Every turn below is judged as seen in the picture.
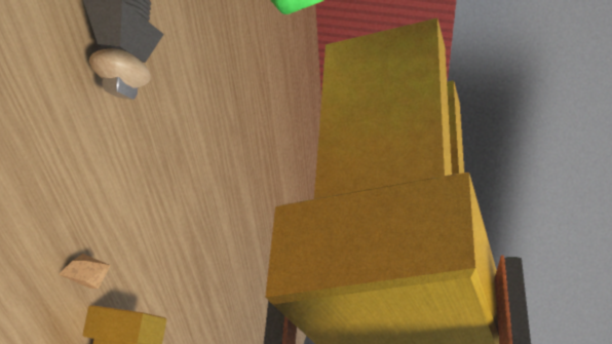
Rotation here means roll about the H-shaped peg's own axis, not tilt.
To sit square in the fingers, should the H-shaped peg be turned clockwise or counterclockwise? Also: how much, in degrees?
Clockwise, 16°
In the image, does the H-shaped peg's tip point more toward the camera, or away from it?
Away
